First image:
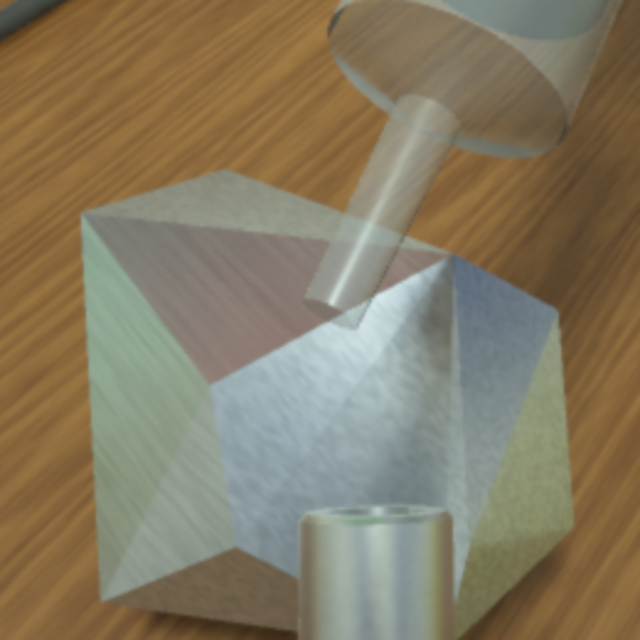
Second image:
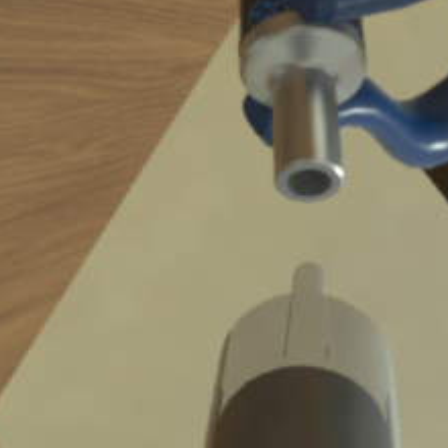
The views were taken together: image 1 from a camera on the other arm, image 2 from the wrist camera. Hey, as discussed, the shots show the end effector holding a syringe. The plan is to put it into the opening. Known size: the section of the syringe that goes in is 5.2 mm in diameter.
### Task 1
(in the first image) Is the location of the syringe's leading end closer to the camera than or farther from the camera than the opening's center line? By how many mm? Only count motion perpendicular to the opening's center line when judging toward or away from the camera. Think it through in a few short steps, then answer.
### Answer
The first image: leading end at (330, 314), opening at (376, 511)
The second image: leading end at (309, 275), opening at (309, 183)
Let g be the gap along the axis, d the offset away from the first image's camera, and s the offset to the right in the first image
s ≈ -3.0 mm
In the first image it looks 12.7 mm out along the axis: 1.0 g + 0.08 d = 12.7
In the second image it looks -0.6 mm across the axis (right is positive): -0.95 d + 0.32 s = -0.6
Solving: g = 12.7 mm, d = -0.4 mm
=> closer, 0.4 mm

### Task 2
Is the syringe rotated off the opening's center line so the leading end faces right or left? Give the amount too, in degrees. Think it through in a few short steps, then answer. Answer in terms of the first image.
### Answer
Leading end at (330, 314)
20 mm back along its center line: (445, 81)
If it were straight, that would be at (331, 35)
The difference has a component of 115.7 px right
At about 13.43 px/mm, that's 115.7 / 13.43 = 8.6 mm
Its tail end leans asin(8.6 / 20) = 25° that way, so its leading end points left
=> left, 25°

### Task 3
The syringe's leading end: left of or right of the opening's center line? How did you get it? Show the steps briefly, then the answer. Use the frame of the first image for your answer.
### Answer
Leading end at (330, 314), opening at (376, 511)
Gap along the axis ≈ 12.8 mm
Pushed straight in, it lands at (330, 512)
Its miss has a component of 46.3 px left
Scale that way ≈ 15.28 px/mm
Offset = 46.3 / 15.28 = 3.0 mm
=> left

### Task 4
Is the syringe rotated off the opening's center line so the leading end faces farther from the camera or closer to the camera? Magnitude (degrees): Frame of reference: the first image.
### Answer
closer, 12°

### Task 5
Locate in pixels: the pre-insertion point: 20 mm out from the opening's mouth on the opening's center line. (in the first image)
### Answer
(374, 210)

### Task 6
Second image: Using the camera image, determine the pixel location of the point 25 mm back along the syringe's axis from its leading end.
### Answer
(304, 401)

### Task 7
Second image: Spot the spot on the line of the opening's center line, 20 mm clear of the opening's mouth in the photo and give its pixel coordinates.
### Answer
(316, 314)

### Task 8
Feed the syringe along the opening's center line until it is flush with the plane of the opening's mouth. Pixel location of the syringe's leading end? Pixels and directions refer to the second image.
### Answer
(305, 195)

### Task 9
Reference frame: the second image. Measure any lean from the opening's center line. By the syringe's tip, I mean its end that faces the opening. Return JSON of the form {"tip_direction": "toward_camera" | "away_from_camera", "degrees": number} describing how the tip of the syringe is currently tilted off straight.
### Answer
{"tip_direction": "away_from_camera", "degrees": 28}

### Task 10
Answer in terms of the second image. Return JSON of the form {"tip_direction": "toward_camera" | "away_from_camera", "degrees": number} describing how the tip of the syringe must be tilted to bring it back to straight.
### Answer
{"tip_direction": "toward_camera", "degrees": 28}

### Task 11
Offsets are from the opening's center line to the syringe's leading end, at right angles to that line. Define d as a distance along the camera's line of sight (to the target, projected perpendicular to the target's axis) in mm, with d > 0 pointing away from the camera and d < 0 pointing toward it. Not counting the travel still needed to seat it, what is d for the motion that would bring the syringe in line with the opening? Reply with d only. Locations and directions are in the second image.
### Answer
-3.0

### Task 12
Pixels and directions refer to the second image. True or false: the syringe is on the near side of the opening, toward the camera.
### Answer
False
